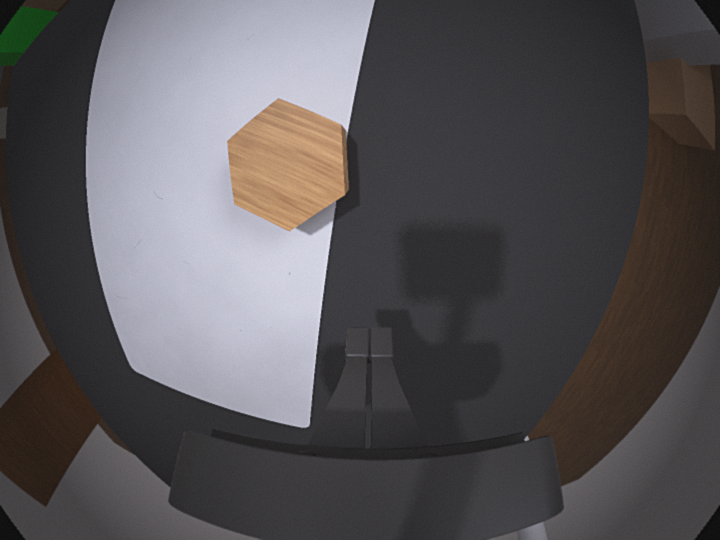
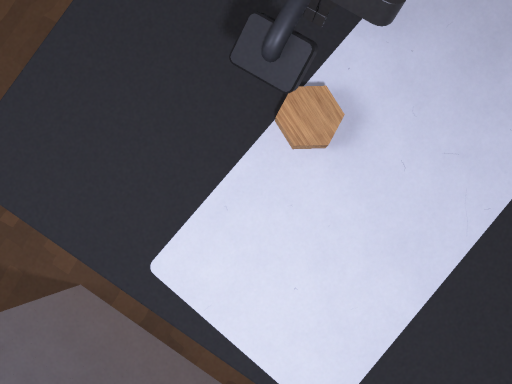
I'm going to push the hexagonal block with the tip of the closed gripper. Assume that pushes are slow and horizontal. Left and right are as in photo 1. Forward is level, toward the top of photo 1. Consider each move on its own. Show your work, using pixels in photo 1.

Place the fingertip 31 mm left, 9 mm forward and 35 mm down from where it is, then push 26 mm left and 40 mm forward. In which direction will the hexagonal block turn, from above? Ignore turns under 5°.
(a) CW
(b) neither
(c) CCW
Center of mass: (289, 164)
Path: (314, 278) to (263, 208)
Looking along the push, its line passes 25 mm left of the center of mass.
Pushing on the left turns it clockwise.
Answer: a

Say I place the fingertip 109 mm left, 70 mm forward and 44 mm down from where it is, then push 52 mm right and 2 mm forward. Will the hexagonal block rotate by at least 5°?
Center of mass: (289, 164)
Path: (190, 179) to (266, 165)
Looking along the push, its line passes 1 mm left of the center of mass.
That leaves almost no lever to turn it.
Answer: No.

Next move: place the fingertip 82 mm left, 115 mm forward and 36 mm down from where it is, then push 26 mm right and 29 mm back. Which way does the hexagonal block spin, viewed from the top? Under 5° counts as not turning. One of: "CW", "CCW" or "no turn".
Center of mass: (289, 164)
Path: (216, 95) to (260, 139)
Looking along the push, its line passes 1 mm right of the center of mass.
That leaves almost no lever to turn it.
Answer: no turn
